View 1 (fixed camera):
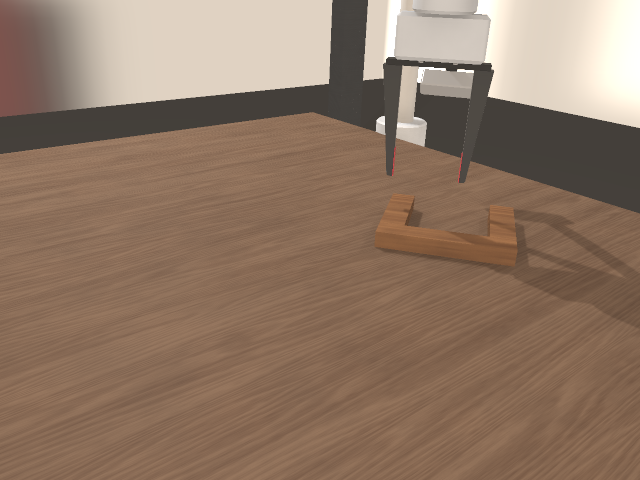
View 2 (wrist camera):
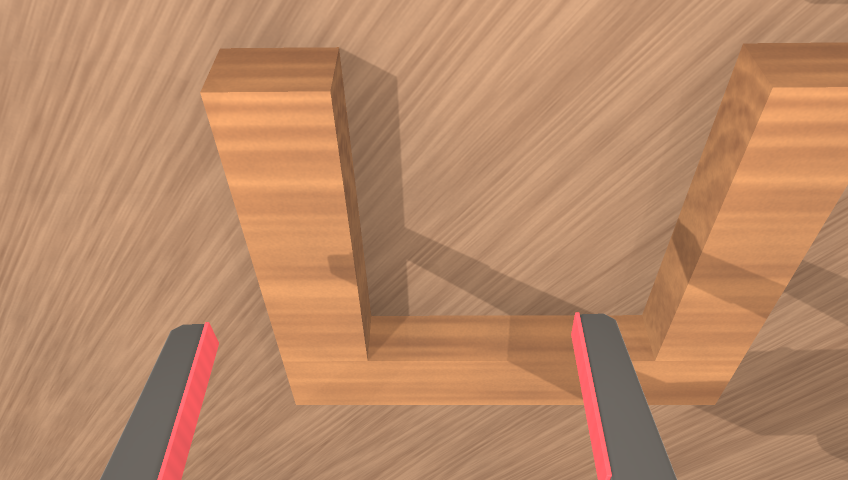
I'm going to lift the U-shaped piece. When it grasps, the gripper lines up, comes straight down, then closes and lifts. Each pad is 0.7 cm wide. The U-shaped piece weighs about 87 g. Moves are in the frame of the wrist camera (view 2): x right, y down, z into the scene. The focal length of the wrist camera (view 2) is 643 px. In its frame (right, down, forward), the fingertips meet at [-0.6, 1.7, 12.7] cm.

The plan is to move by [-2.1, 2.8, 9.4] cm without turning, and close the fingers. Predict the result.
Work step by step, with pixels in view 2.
Open fingertips: [242, 375] and [447, 370]
Their height above the table: 0.6 cm
Way in: a finger hits the U-shaped piece at [449, 394].
Answer: A finger hits the U-shaped piece on the way in.
